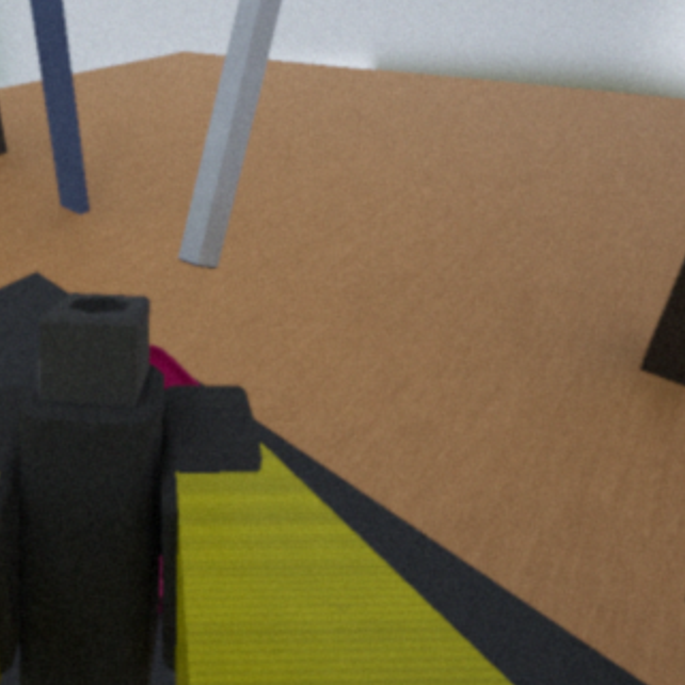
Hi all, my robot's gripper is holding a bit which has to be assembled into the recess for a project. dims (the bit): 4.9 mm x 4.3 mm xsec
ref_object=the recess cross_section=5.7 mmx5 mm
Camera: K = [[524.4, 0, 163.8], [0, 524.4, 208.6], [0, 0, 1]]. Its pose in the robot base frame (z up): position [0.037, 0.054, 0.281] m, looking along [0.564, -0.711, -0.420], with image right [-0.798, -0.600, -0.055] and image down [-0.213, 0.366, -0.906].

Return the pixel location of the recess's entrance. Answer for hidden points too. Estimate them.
(98, 304)

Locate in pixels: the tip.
(197, 263)

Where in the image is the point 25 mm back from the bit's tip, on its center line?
(252, 32)

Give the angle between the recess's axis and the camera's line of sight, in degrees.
76°

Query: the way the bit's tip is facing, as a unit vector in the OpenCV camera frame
[-0.22, 0.97, 0.08]

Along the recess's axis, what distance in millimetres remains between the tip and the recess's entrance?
1.9 mm

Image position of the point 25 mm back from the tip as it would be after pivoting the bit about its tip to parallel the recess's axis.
(203, 27)

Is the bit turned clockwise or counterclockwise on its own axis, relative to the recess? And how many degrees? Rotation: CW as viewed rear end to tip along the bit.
0°

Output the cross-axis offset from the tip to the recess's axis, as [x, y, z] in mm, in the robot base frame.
[1.1, 13.6, 4.6]

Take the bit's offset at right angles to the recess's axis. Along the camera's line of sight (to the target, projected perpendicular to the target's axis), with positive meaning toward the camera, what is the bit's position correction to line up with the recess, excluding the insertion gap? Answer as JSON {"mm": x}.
{"mm": 10.9}

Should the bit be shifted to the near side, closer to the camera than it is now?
Yes

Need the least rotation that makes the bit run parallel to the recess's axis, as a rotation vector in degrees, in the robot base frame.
[-6, 9, 4]

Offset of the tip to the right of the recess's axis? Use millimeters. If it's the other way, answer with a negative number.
+9.5

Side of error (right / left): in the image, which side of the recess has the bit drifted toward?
Right

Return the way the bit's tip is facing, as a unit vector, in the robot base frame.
[0.02, 0.43, -0.90]

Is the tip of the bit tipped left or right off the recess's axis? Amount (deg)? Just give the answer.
left, 12°

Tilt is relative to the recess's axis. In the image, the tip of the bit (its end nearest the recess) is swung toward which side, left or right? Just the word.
left
